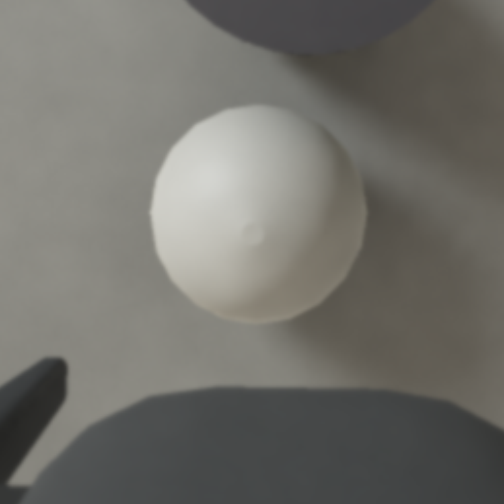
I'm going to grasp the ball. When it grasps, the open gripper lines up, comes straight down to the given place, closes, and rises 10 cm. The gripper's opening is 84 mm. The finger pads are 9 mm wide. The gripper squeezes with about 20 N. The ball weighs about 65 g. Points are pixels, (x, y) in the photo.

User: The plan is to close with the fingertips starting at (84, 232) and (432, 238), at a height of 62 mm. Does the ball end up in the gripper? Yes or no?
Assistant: No
